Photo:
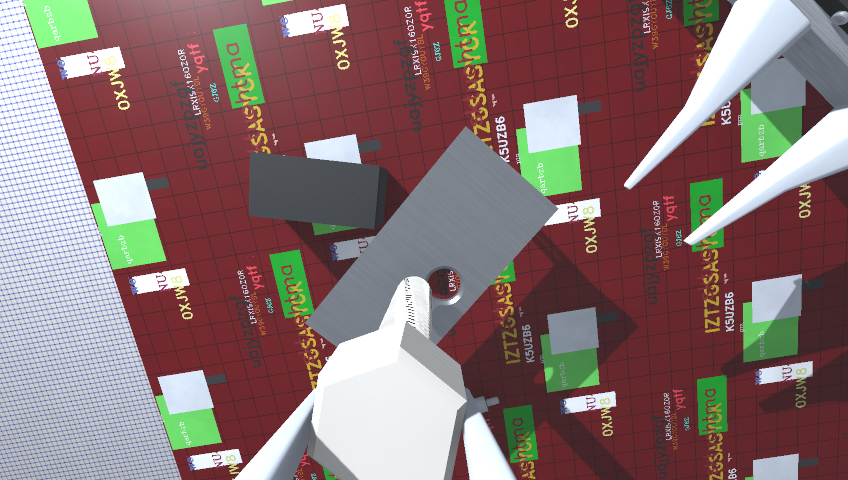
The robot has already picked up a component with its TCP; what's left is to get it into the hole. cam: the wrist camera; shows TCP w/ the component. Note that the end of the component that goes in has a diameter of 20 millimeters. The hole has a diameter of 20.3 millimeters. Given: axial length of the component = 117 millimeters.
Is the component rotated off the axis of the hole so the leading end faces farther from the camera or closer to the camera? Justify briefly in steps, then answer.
If it were straight, the component would be seen about 18° from end-on
It's seen about 14° from end-on
Its rear end leans 18 - 14 = 4° closer to the camera, so its leading end points farther from the camera
=> farther

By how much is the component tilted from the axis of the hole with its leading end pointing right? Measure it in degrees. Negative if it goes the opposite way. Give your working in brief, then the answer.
Leading end at x=414, y=293
50 mm back along its center line: x=407, y=323
If it were straight, that would be at x=410, y=331
The difference has a component of 2.5 px left
At about 2.47 px/mm, that's 2.5 / 2.47 = 1.0 mm
Its rear end leans asin(1.0 / 50) = 1° that way, so its leading end points right
=> 1

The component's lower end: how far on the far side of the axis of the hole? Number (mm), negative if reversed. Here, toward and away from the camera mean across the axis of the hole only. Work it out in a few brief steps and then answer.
Leading end at x=414, y=293, hole at x=444, y=286
Gap along the axis ≈ 13.8 mm
Pushed straight in, it lands at x=414, y=285
Its miss has a component of 1.9 px closer to the camera
Scale that way ≈ 1.63 px/mm
Offset = 1.9 / 1.63 = 1.2 mm
=> -1.2
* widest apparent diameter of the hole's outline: 34 px
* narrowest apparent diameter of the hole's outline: 33 px
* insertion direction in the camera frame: [0.00, -0.17, 0.99]
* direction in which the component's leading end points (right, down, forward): [0.02, -0.10, 0.99]
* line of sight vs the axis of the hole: 17 deg
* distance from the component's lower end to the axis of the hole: 17.4 mm
